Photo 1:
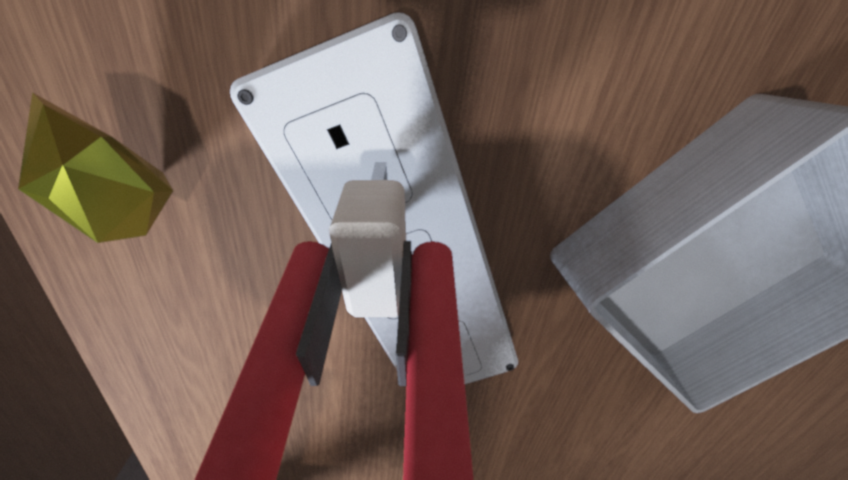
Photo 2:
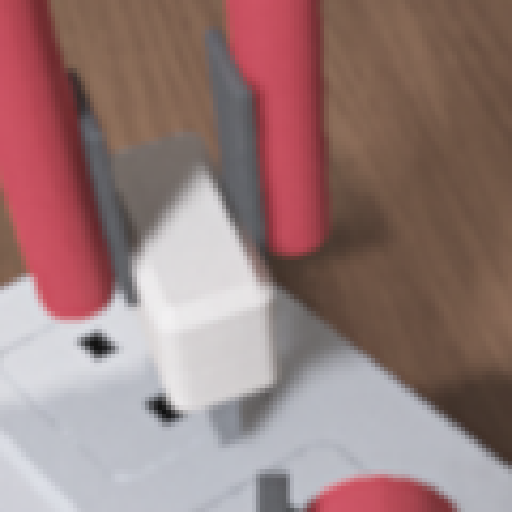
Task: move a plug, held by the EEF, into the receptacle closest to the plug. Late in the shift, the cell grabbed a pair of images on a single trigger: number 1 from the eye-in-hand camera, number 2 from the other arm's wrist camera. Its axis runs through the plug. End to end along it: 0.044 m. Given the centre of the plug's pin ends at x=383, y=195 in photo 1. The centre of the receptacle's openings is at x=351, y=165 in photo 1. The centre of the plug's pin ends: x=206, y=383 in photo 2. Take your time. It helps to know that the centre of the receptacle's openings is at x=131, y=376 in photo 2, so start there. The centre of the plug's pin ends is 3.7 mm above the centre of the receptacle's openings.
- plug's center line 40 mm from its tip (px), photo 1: x=371, y=271
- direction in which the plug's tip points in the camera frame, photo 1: [0.00, -0.65, 0.76]
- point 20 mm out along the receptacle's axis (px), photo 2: x=118, y=290
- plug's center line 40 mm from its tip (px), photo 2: x=180, y=232
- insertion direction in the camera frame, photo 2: [0.02, 0.69, 0.73]
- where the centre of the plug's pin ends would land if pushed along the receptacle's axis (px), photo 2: x=207, y=399
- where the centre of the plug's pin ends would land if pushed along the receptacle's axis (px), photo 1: x=384, y=191
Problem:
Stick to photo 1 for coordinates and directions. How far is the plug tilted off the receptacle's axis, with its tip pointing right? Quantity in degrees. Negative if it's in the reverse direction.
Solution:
2
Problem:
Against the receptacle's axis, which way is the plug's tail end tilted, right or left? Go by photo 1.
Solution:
left
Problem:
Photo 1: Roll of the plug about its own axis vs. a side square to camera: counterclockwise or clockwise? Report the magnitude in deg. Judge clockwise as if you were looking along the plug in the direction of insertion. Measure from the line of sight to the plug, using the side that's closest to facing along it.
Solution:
counterclockwise, 12°
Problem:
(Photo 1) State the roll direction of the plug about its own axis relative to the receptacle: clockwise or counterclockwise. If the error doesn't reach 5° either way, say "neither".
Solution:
clockwise
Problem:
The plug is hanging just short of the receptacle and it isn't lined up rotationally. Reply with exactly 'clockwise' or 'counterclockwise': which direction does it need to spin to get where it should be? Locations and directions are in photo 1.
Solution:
counterclockwise
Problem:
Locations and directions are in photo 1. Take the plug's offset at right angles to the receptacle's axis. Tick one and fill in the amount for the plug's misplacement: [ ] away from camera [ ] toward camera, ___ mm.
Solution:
Away from camera, 7.9 mm
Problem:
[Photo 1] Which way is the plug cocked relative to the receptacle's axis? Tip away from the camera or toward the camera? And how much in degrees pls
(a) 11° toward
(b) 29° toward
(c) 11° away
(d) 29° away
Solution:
a
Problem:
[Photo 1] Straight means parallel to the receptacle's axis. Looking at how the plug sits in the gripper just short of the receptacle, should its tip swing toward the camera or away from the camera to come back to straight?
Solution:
Its tip should swing 11° away from the camera.
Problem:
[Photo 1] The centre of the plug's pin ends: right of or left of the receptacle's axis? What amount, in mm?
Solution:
right, 13.3 mm
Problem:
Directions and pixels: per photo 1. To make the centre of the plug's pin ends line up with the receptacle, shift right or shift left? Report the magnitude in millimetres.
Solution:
left, 13.3 mm
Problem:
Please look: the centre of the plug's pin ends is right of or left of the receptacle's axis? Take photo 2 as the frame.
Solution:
right
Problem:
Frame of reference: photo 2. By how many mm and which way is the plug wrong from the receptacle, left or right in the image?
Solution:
13.1 mm right
